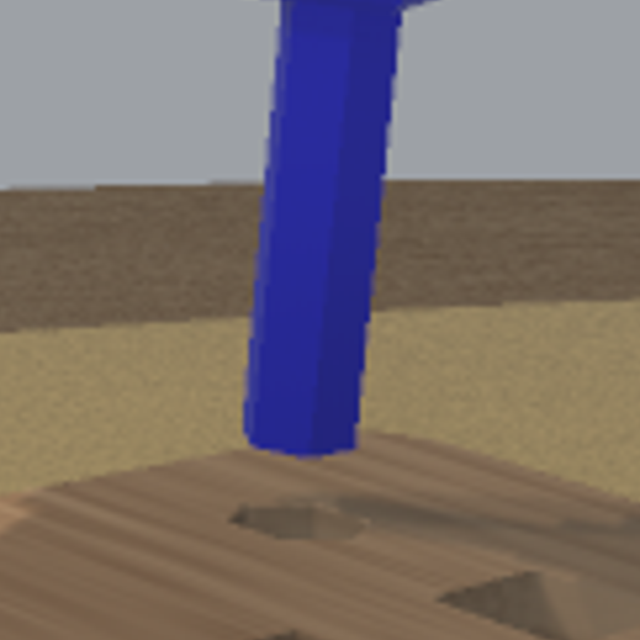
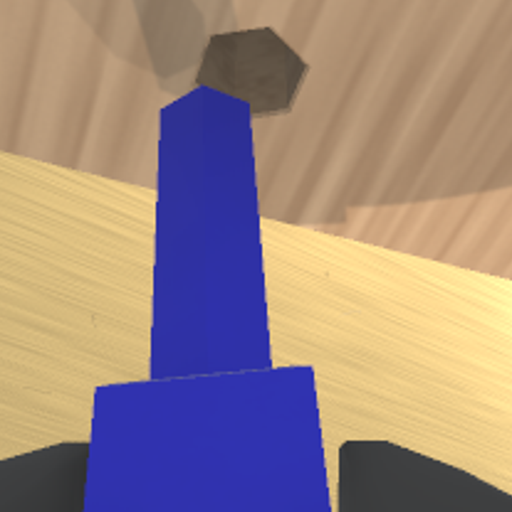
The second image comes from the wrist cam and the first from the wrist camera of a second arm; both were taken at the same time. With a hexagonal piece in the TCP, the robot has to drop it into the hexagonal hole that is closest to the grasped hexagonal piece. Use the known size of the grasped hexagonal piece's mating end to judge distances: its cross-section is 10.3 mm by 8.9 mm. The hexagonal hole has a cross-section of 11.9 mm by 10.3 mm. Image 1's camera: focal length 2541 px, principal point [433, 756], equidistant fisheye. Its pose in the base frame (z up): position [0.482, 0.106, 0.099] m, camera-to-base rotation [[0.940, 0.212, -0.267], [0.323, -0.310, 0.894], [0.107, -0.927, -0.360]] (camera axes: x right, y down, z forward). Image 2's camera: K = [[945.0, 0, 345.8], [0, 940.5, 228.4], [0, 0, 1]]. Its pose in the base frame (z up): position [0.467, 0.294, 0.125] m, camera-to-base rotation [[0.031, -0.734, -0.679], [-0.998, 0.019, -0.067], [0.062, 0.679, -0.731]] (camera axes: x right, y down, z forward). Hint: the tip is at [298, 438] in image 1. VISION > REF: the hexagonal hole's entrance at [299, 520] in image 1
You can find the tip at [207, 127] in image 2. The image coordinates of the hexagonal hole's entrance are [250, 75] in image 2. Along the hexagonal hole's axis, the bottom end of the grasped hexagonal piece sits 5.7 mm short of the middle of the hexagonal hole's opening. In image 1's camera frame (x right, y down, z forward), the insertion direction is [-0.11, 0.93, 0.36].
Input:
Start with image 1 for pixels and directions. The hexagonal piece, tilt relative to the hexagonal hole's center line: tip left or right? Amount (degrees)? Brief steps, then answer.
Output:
Tip at [298, 438]
30 mm back along its center line: [332, 91]
If it were straight, that would be at [332, 87]
The difference has a component of 0.3 px right
At about 12.28 px/mm, that's 0.3 / 12.28 = 0.0 mm
Its tail end leans asin(0.0 / 30) = 0° that way
Answer: 0°
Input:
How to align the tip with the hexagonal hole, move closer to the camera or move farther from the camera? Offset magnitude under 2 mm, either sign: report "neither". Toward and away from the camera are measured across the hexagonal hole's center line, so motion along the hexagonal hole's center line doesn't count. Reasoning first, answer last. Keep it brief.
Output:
Image 1: tip at [298, 438], hexagonal hole at [299, 520]
Image 2: tip at [207, 127], hexagonal hole at [250, 75]
Let g be the gap along the axis, d the offset away from image 1's camera, and s the offset to the right in image 1
s ≈ -0.7 mm
In image 1 it looks 6.9 mm out along the axis: 0.96 g + 0.28 d = 6.9
In image 2 it looks -4.2 mm across the axis (right is positive): -0.92 d - 0.4 s = -4.2
Solving: g = 5.8 mm, d = 4.9 mm
Answer: closer
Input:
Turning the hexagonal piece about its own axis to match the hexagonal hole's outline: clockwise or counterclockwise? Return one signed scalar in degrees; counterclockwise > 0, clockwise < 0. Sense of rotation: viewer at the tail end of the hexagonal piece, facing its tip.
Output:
-22
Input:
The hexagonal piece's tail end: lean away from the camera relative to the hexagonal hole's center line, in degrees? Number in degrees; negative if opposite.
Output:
-4
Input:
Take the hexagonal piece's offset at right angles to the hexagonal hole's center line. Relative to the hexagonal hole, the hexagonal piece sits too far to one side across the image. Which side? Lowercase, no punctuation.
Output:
left
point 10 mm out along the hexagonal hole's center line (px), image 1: [310, 404]
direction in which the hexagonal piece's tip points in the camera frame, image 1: [-0.11, 0.90, 0.42]
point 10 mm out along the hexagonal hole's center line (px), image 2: [249, 132]
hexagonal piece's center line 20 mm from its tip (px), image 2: [211, 260]
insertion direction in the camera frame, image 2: [-0.06, -0.68, 0.73]
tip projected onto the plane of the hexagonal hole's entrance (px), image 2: [210, 94]
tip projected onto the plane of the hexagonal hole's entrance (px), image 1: [292, 503]
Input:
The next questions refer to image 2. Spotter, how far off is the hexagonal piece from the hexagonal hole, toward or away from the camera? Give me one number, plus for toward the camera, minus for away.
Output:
-2.8 mm
